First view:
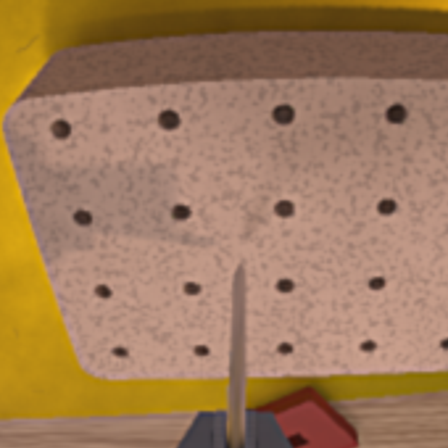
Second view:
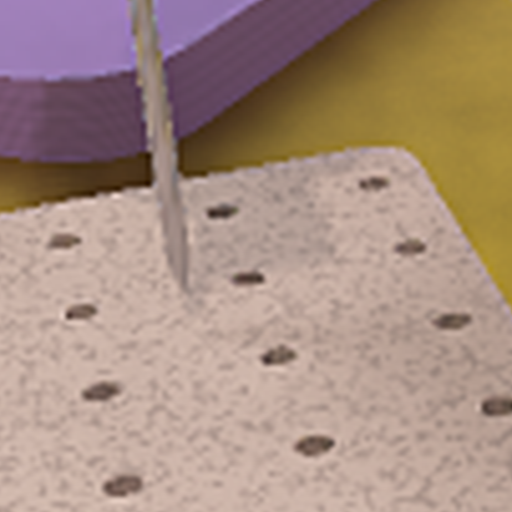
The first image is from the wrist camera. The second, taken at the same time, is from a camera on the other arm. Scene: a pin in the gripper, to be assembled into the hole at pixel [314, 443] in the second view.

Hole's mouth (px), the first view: [387, 207]
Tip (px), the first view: [240, 263]
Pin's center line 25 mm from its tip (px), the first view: [238, 339]
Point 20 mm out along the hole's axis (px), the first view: [403, 260]
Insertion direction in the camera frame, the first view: [0.02, -0.70, 0.71]
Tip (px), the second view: [183, 291]
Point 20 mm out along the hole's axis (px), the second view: [297, 306]
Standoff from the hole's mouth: 7 mm
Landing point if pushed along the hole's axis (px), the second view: [189, 334]
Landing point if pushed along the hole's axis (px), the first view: [240, 246]
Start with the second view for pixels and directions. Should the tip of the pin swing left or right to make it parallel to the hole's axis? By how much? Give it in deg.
0 deg
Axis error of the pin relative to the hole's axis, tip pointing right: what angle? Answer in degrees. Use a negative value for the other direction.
0
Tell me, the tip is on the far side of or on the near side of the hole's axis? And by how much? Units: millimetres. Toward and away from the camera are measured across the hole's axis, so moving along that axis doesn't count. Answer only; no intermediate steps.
35 mm to the far side
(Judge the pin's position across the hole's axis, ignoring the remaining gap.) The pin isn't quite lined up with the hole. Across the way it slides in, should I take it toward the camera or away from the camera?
toward
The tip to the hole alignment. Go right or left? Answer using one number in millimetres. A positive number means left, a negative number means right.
-15
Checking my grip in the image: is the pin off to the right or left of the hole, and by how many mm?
Left, 15 mm
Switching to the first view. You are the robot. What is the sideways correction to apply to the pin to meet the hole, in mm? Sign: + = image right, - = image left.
+37 mm
